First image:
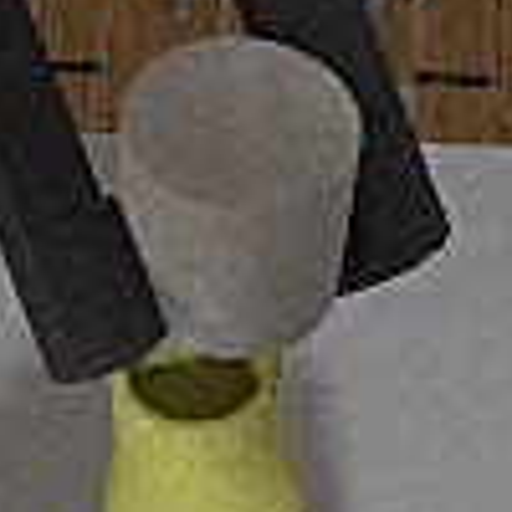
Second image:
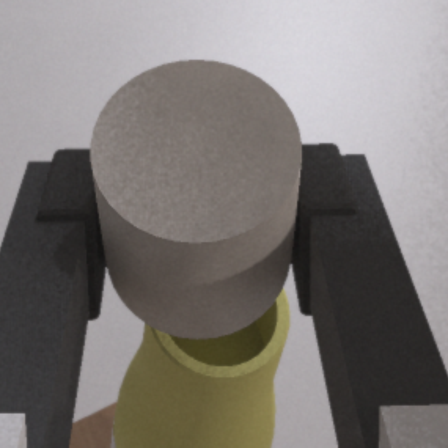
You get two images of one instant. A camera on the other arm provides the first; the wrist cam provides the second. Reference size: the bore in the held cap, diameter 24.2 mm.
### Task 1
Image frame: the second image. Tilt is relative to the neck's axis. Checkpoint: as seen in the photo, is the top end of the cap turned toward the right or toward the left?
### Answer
left
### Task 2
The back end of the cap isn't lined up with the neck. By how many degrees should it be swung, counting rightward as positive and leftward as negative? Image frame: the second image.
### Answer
+6°
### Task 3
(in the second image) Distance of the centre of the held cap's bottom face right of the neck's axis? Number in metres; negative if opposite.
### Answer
-0.0051
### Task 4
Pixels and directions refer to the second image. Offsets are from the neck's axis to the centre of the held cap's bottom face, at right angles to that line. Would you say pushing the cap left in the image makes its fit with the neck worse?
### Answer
Yes
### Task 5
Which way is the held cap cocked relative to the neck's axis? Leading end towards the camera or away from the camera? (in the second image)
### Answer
away
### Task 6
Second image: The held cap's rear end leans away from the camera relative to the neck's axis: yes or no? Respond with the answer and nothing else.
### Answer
no
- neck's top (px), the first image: x=195, y=362
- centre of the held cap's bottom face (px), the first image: x=228, y=273
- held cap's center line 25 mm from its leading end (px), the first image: x=241, y=130
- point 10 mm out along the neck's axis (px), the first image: x=192, y=319
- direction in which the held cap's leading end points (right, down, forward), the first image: [-0.11, 0.52, 0.85]
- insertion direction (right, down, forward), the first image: [-0.04, 0.44, 0.90]
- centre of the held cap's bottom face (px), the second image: x=198, y=244
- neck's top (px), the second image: x=219, y=306
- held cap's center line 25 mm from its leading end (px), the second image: x=196, y=149
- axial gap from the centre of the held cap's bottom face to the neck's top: 0.0172 m
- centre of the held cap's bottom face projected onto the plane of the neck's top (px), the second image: x=187, y=303
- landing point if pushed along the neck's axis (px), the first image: x=230, y=350
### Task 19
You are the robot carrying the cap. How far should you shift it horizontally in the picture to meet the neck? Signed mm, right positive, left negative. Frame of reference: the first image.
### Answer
-4.8 mm
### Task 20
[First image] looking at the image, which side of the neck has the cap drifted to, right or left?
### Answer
right
